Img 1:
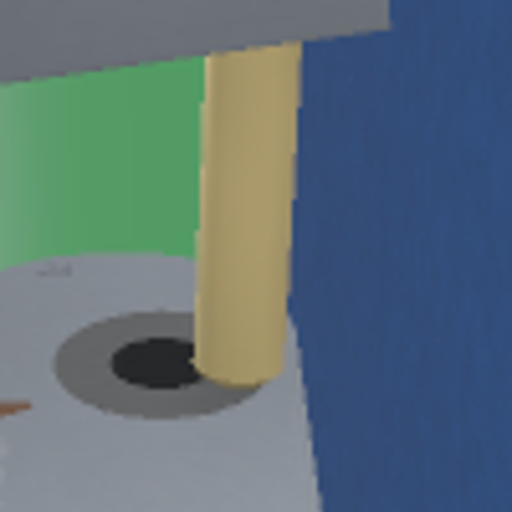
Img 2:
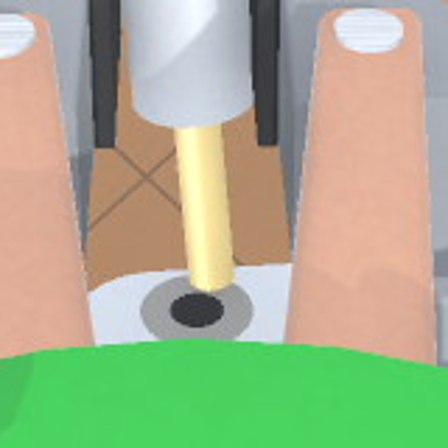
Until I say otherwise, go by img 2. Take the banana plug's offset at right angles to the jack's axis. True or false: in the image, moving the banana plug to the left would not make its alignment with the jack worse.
True

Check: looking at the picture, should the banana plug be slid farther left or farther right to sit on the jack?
Farther left

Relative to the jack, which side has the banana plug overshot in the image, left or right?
Right

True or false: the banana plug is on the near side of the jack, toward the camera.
False

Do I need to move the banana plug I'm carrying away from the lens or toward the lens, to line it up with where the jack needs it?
I need to move it toward the lens.

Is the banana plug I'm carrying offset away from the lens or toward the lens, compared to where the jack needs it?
It's offset away from the lens.

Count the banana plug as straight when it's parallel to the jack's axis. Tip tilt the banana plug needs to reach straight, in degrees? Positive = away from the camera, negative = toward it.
+1.9°

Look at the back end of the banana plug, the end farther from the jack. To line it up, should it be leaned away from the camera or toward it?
Toward it

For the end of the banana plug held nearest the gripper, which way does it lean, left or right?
left
